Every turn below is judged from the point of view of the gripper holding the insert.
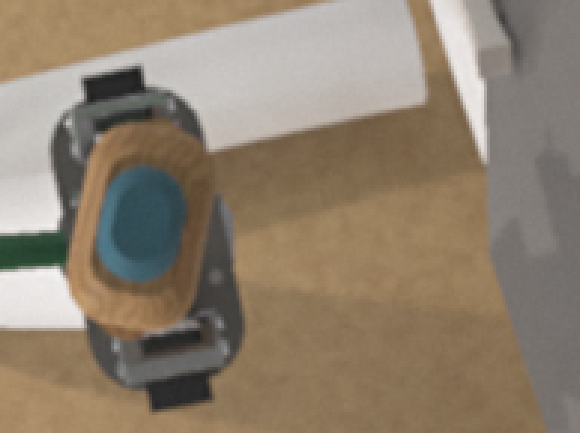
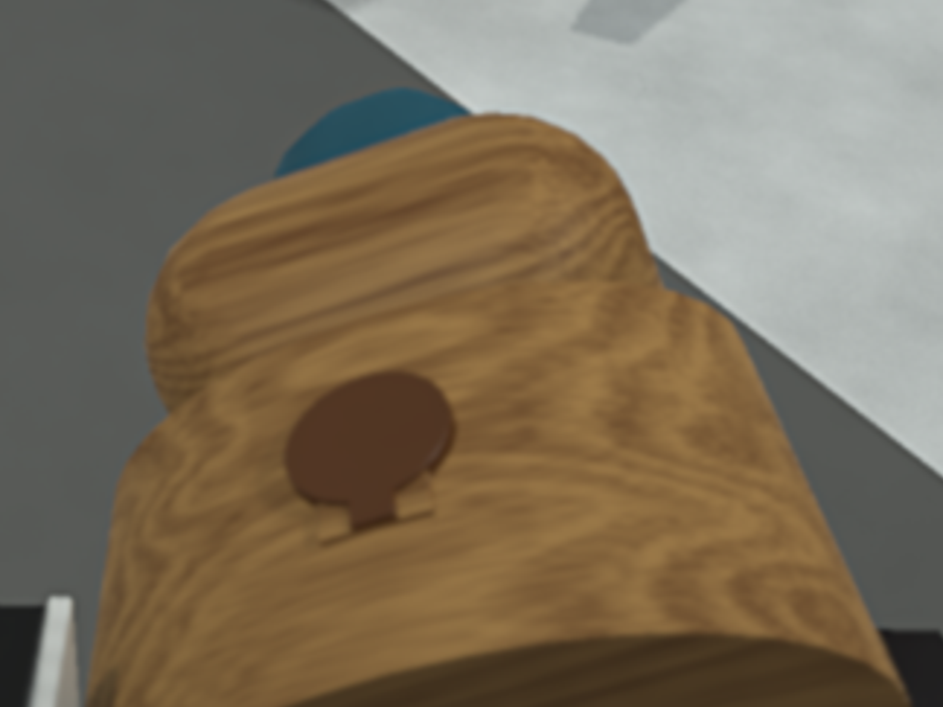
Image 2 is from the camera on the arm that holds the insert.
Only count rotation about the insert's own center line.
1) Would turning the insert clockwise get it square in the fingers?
yes

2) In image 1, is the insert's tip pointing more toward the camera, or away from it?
toward

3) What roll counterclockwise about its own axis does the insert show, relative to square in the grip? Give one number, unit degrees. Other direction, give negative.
24
